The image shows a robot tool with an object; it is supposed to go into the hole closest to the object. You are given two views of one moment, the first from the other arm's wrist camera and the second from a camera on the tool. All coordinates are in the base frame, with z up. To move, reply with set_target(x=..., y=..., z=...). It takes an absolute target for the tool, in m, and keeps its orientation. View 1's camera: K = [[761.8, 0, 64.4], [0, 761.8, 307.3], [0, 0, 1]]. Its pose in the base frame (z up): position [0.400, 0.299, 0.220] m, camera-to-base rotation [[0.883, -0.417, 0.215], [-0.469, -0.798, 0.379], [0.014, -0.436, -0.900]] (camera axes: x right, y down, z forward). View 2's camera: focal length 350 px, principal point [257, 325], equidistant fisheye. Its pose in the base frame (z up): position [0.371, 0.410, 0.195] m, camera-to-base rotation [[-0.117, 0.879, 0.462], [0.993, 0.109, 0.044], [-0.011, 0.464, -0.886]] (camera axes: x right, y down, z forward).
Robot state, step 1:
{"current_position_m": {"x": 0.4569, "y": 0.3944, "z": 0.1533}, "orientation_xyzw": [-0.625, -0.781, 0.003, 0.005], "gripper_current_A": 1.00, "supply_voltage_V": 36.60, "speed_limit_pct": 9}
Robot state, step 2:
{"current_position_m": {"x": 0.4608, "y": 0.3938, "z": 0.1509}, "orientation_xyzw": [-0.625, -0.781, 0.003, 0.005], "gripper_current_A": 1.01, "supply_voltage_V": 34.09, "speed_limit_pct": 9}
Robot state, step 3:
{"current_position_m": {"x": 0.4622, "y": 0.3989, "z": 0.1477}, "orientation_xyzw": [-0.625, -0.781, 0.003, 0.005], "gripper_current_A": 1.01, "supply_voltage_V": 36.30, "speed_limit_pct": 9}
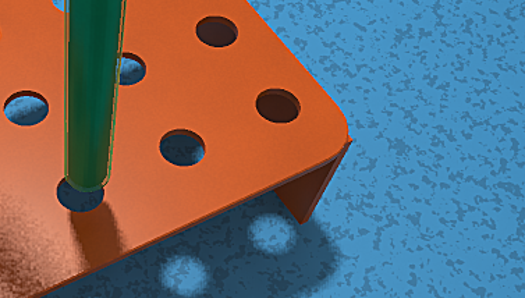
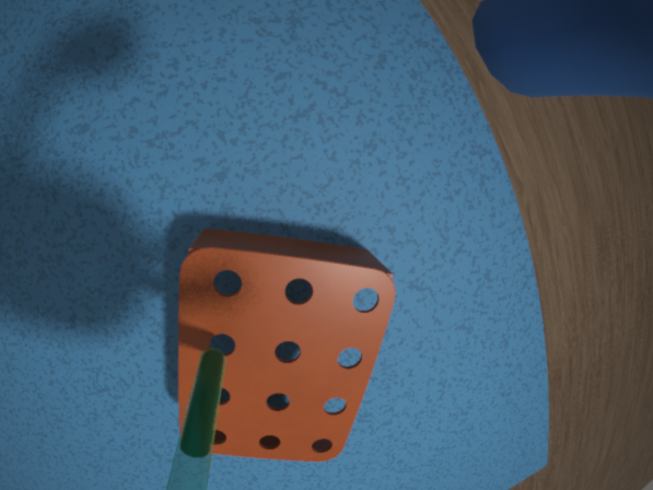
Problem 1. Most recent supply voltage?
36.30 V
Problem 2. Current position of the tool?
{"x": 0.4622, "y": 0.3989, "z": 0.1477}
